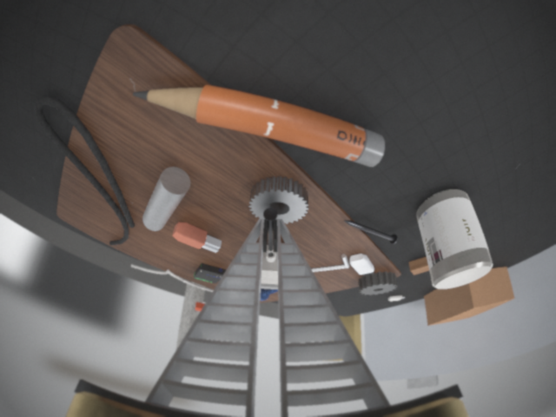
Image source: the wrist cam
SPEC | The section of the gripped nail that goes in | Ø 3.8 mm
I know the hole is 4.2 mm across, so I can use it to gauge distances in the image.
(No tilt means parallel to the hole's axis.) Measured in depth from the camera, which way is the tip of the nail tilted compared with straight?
Away from the camera
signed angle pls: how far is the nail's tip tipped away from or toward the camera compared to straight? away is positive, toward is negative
+3°
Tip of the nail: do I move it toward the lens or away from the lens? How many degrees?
Toward the lens, 3°
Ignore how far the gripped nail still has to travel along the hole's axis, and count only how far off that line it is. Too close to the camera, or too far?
Too far.
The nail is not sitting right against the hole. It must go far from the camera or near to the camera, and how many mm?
Near to the camera, by 2 mm.
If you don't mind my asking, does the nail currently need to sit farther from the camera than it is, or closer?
closer
